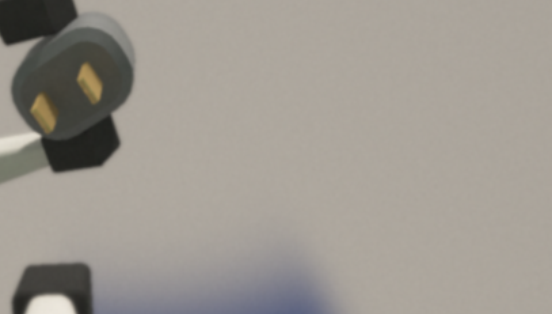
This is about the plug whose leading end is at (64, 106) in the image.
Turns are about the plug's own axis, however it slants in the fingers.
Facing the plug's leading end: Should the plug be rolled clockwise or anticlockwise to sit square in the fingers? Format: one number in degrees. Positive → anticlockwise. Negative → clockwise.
-15
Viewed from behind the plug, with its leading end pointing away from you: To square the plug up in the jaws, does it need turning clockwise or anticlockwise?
Anticlockwise
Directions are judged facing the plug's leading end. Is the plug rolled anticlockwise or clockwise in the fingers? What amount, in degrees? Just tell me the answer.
Anticlockwise, 15°
